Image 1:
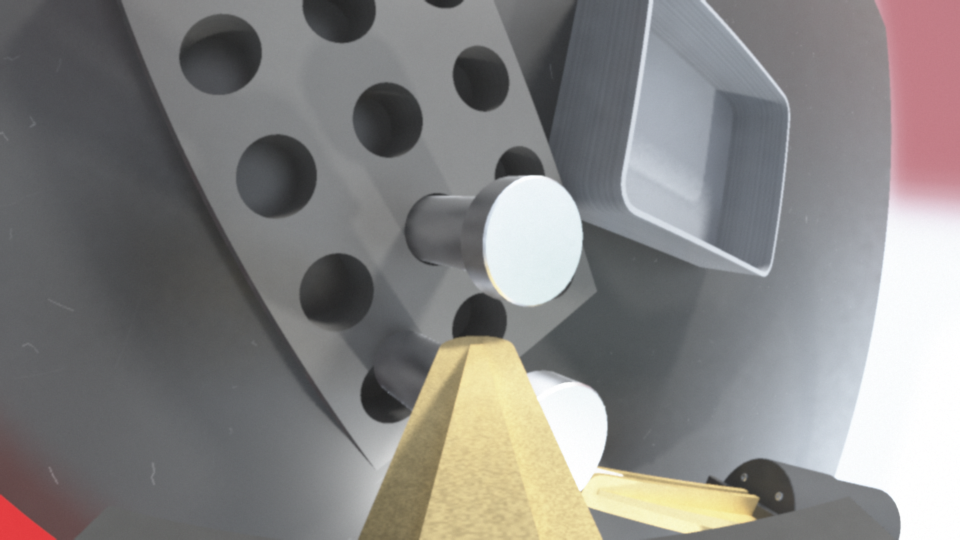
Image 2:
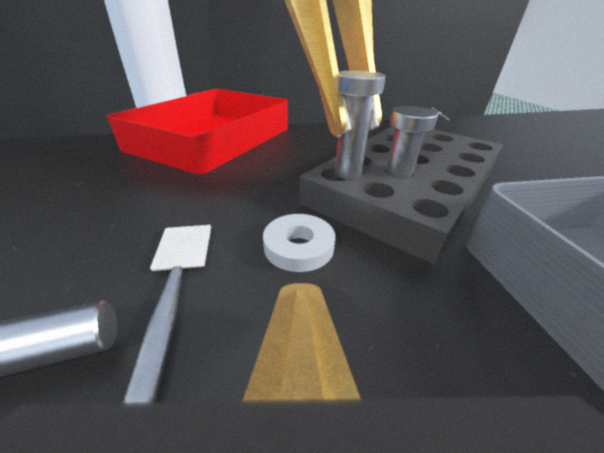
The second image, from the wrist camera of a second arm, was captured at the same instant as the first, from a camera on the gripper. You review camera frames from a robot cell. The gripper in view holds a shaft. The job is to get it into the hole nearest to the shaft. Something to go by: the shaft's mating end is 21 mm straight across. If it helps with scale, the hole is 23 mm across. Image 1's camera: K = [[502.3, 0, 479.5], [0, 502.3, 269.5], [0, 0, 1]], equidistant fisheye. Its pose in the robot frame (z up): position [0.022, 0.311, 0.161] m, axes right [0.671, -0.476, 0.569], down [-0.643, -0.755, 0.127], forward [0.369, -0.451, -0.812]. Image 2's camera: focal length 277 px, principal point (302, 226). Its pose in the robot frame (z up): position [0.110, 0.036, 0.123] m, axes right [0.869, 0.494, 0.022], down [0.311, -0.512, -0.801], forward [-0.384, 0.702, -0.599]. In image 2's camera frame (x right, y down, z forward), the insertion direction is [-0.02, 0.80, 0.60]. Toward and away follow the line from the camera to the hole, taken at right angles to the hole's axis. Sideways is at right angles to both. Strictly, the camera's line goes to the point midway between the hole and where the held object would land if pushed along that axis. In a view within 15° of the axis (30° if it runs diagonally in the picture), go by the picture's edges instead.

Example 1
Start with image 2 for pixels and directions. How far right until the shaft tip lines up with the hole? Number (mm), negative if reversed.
-9.5

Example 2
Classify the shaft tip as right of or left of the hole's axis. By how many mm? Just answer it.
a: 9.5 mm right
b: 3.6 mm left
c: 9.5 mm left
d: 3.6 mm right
a

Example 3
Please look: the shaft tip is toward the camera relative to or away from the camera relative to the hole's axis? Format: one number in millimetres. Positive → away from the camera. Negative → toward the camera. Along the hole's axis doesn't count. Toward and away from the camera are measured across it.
2.0

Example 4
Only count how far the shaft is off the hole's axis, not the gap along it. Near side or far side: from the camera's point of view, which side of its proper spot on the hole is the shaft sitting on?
Far side

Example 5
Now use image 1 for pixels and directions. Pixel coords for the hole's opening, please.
(393, 390)

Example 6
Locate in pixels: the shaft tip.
(403, 362)

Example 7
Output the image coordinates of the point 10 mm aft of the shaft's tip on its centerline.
(418, 371)

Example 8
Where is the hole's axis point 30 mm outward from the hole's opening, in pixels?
(441, 426)

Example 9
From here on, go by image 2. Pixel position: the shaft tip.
(347, 174)

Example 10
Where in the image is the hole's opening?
(335, 174)

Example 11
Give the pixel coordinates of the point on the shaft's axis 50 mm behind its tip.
(356, 107)

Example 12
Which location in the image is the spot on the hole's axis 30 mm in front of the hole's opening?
(339, 136)

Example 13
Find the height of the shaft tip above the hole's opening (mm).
0.2 mm

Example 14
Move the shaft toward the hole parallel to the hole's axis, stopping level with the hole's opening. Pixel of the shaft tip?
(347, 174)

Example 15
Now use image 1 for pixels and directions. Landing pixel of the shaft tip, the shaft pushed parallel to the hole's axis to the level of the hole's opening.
(403, 362)
